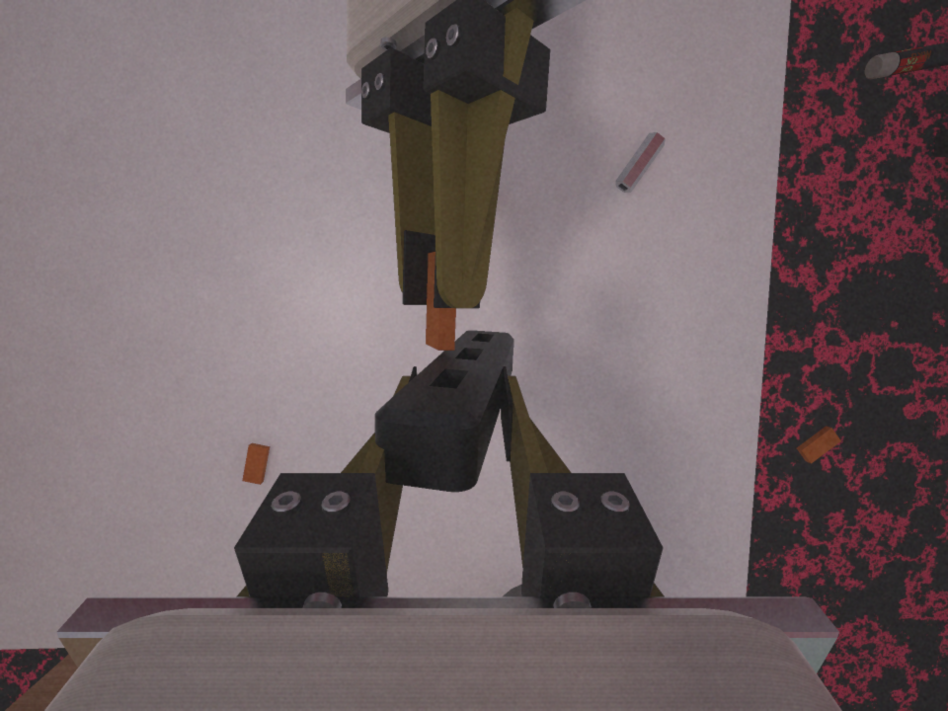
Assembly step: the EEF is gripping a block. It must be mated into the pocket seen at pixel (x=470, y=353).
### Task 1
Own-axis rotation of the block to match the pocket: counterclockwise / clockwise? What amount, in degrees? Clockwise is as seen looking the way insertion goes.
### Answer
clockwise, 32.0°

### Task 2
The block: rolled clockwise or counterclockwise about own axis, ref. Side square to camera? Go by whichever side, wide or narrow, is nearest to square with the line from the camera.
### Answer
counterclockwise

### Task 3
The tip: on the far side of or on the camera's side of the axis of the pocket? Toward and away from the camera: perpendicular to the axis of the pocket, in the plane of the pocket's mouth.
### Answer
far side

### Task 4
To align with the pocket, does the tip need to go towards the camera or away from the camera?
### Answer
towards

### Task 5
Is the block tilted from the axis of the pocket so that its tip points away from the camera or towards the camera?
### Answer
towards

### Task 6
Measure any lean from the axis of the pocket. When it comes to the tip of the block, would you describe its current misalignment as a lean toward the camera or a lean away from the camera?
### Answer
Toward

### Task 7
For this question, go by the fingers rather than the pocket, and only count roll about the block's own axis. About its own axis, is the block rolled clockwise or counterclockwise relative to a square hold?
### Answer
clockwise

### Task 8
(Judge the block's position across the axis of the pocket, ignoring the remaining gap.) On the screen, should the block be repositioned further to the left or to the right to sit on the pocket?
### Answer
It should be repositioned further to the right.

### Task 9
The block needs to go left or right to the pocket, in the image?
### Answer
Right

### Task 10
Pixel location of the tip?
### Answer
(439, 347)

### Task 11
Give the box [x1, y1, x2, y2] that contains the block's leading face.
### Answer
[425, 344, 454, 350]

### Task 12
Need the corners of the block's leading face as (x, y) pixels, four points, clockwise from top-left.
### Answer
(425, 344), (440, 344), (454, 350), (437, 350)

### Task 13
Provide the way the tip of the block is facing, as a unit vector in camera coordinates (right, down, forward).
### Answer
[-0.05, 0.99, 0.15]

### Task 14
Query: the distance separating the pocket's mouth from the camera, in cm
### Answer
13.3 cm

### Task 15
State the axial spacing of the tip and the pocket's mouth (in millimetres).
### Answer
1.3 mm

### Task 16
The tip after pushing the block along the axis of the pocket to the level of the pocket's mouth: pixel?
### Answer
(439, 350)

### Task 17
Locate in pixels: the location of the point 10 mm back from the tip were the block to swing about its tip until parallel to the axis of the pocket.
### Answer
(439, 317)

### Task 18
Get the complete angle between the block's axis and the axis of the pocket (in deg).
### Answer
5.0°
